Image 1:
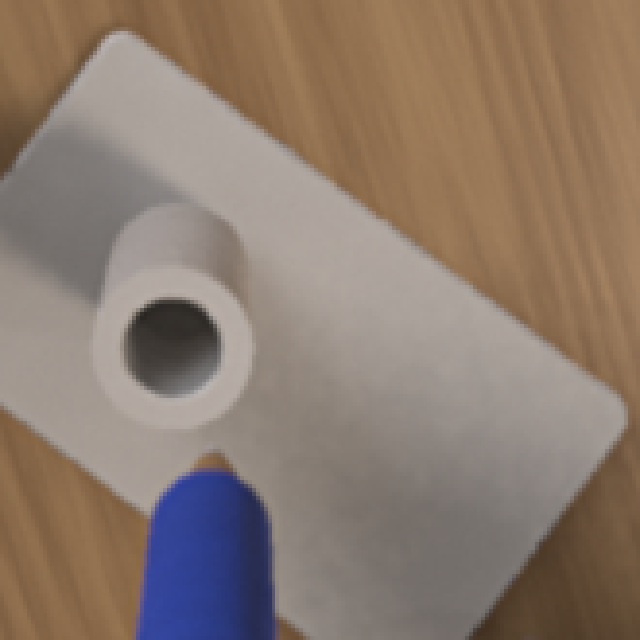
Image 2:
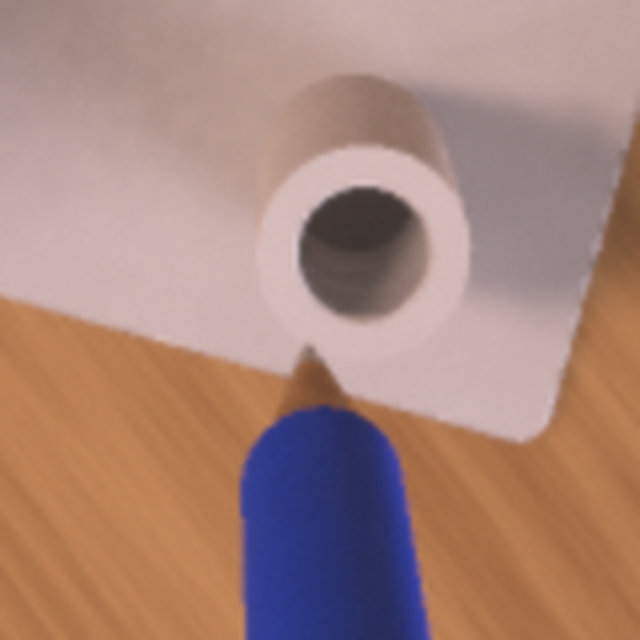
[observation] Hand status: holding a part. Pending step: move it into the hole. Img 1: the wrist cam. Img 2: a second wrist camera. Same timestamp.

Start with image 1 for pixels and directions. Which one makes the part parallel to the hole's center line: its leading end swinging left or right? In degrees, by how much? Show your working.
Leading end at (213, 448)
30 mm back along its center line: (209, 559)
If it were straight, that would be at (210, 583)
The difference has a component of 2.1 px left
At about 11.19 px/mm, that's 2.1 / 11.19 = 0.2 mm
Its rear end leans asin(0.2 / 30) = 0° that way
=> 0 degrees

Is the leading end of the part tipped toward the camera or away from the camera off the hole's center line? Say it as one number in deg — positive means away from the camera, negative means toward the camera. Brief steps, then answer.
If it were straight, the part would be seen about 22° from end-on
It's seen about 18° from end-on
Its rear end leans 22 - 18 = 4° toward the camera, so its leading end points away from the camera
=> 4

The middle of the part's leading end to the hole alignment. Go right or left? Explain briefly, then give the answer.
Leading end at (213, 448), hole at (172, 348)
Gap along the axis ≈ 25.2 mm
Pushed straight in, it lands at (215, 363)
Its miss has a component of 43.9 px right
Scale that way ≈ 8.42 px/mm
Offset = 43.9 / 8.42 = 5.2 mm
=> Left

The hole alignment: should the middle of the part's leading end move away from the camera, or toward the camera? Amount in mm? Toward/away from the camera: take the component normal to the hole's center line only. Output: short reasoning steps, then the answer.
Image 1: leading end at (213, 448), hole at (172, 348)
Image 2: leading end at (308, 351), hole at (363, 253)
Let g be the gap along the axis, d the offset away from image 1's camera, and s the offset to the right in image 1
s ≈ 5.2 mm
In image 1 it looks 9.4 mm out along the axis: 0.33 g + 0.94 d - 0.03 s = 9.4
In image 2 it looks 6.7 mm out along the axis: 0.29 g - 0.95 d + 0.15 s = 6.7
Solving: g = 25.0 mm, d = 1.4 mm
=> Toward, 1.4 mm

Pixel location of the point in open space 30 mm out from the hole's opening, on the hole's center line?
(163, 450)

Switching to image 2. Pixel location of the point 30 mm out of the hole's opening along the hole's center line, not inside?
(378, 369)

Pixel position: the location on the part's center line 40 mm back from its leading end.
(333, 604)

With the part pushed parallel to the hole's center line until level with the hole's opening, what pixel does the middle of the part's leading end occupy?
(303, 255)

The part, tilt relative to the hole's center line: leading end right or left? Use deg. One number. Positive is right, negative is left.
-1
